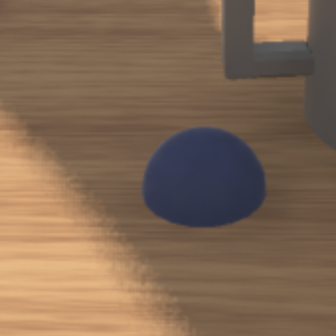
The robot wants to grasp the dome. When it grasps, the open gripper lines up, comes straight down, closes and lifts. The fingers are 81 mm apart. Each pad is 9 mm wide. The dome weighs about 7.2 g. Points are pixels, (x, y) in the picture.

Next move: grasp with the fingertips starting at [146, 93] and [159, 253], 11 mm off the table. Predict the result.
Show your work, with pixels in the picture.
Way in: clear.
The fingers overlap it by 4 mm from their tips.
They meet a corner or a slope.
That's too steep for friction to hold.
Answer: It slips out of the fingers as they lift.
